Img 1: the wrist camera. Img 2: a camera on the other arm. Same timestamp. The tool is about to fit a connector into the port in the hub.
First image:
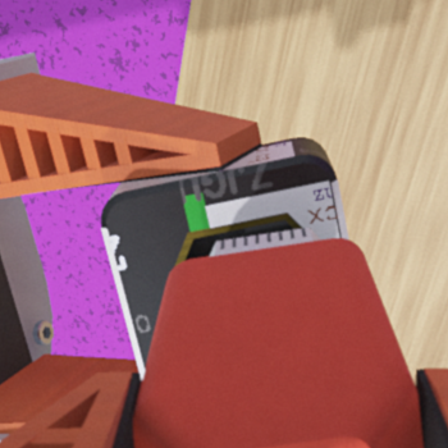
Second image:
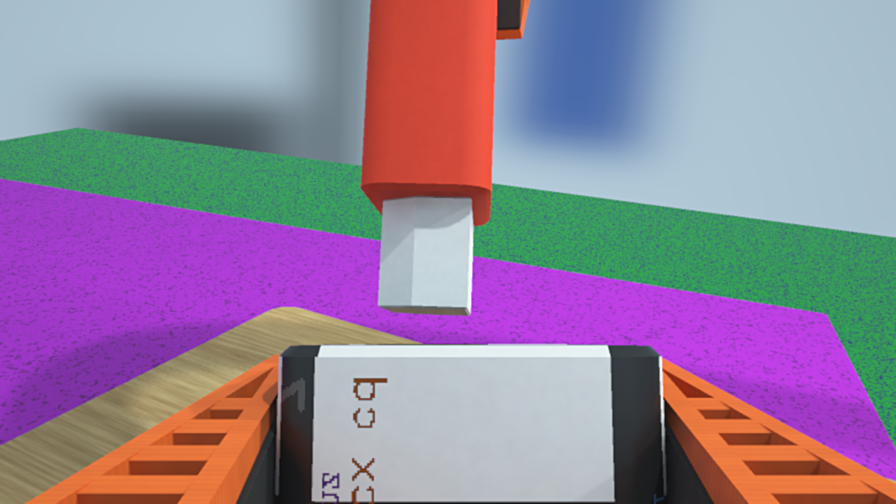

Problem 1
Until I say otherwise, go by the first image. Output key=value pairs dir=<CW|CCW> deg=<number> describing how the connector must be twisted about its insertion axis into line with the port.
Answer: dir=CCW deg=3
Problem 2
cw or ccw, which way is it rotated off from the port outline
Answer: cw
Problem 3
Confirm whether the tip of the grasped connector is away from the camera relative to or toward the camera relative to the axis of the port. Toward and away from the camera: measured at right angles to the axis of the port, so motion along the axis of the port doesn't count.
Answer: Toward
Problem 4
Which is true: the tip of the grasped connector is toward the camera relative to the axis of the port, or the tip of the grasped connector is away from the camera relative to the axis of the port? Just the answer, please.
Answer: Toward
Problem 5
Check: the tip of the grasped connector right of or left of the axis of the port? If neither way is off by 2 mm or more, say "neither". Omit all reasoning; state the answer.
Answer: Right
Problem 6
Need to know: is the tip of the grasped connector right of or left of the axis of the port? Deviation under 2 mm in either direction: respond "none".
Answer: Right
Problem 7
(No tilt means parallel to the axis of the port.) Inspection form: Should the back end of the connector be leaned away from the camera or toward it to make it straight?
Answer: The back end should be leaned 2° toward the camera.
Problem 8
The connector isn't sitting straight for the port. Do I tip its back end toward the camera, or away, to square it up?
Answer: Toward
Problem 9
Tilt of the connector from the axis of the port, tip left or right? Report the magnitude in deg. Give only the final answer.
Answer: 0°
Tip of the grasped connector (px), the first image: (268, 269)
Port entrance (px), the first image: (247, 265)
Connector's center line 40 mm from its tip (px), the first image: (278, 417)
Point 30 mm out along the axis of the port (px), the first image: (244, 350)
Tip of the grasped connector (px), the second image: (427, 311)
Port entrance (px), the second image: (427, 344)
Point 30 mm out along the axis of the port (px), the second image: (428, 89)
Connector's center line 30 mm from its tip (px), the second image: (437, 67)
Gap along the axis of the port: 3.9 mm
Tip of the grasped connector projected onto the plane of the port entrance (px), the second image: (427, 344)
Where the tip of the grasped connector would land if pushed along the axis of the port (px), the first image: (268, 260)
